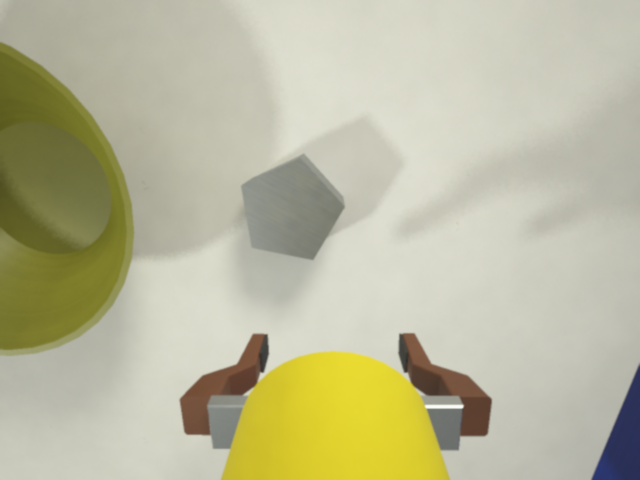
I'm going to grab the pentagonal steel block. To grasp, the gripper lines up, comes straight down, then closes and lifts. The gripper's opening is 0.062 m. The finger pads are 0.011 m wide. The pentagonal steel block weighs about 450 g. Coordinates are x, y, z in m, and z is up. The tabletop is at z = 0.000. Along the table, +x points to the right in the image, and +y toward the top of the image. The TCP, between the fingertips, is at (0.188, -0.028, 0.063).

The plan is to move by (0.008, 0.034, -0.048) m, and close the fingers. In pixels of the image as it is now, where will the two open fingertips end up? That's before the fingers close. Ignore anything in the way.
(292, 246) and (401, 245)

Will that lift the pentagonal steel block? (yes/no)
no

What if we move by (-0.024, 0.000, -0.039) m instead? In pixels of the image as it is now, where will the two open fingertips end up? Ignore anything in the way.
(237, 306) and (345, 306)

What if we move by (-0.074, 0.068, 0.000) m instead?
(94, 202) and (235, 200)
